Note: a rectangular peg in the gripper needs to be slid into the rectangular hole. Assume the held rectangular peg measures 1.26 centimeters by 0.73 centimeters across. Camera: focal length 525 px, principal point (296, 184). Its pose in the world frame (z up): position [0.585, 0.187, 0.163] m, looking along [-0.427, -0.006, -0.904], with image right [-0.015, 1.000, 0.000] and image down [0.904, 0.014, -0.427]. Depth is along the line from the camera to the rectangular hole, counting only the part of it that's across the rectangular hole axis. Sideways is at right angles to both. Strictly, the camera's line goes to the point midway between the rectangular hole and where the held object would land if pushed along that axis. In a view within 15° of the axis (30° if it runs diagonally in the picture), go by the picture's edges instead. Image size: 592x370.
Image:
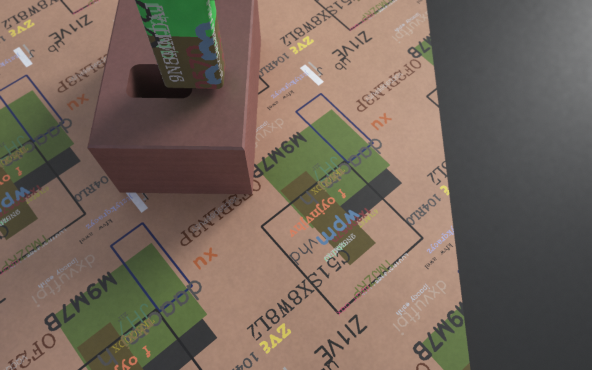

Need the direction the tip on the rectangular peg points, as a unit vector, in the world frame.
[0.00, -0.01, -1.00]
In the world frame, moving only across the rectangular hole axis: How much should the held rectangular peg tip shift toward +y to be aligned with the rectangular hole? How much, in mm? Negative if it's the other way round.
-8
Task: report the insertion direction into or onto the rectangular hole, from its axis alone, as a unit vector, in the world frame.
[0.00, 0.00, -1.00]
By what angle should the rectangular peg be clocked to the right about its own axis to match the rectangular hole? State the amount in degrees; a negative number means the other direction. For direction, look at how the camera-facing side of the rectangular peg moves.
0
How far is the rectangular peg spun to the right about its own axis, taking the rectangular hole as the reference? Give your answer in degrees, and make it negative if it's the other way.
0
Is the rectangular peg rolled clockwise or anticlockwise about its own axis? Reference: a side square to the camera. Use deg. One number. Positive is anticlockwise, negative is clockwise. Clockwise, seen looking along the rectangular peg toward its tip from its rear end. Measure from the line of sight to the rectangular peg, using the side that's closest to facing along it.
-18
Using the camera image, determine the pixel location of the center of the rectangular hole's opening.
(160, 80)
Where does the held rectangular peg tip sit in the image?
(195, 74)
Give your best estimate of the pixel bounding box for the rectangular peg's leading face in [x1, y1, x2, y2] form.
[163, 59, 225, 89]
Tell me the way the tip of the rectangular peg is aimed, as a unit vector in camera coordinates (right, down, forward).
[-0.01, 0.43, 0.90]
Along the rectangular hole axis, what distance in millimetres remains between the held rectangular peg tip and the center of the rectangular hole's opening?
2 mm
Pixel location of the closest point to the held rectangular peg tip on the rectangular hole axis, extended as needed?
(158, 76)
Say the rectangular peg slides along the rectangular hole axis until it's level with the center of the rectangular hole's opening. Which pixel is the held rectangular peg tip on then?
(196, 78)
